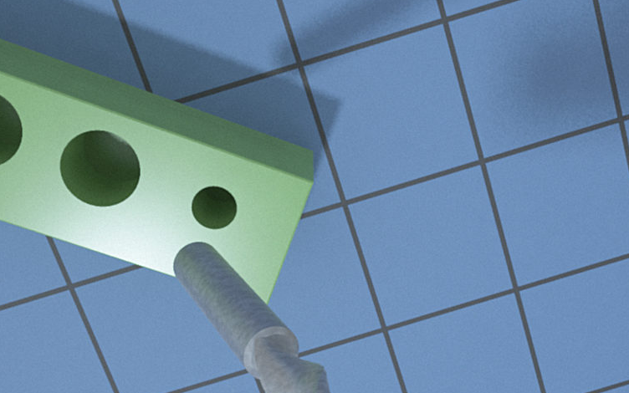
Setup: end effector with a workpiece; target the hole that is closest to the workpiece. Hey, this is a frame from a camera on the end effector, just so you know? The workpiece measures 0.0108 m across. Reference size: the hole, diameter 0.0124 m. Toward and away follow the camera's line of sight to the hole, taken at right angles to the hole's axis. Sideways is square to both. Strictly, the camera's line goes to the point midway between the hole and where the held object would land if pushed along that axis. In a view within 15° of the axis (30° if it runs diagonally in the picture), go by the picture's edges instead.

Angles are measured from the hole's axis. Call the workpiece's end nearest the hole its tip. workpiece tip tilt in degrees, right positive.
-22
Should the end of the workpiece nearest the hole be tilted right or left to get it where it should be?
right
